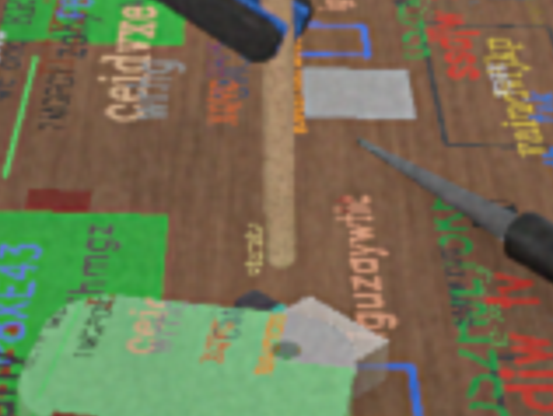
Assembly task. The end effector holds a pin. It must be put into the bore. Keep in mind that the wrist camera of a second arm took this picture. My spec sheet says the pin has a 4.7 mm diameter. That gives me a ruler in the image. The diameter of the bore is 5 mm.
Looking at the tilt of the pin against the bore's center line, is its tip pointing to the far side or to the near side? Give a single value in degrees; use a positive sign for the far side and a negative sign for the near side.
1

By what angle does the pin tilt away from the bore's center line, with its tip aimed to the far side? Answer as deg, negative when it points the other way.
1

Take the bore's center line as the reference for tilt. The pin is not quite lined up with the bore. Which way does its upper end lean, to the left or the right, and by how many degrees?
To the left, 3°

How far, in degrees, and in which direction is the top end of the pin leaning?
3° to the left

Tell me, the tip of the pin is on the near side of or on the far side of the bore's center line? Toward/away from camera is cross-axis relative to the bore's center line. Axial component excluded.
Far side

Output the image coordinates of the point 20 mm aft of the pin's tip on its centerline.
(279, 157)

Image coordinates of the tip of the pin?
(281, 265)

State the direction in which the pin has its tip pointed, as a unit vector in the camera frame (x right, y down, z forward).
[-0.02, 0.85, 0.52]

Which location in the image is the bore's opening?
(286, 350)

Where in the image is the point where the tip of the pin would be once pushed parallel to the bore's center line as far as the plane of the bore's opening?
(277, 340)

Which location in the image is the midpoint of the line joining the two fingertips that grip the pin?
(291, 35)
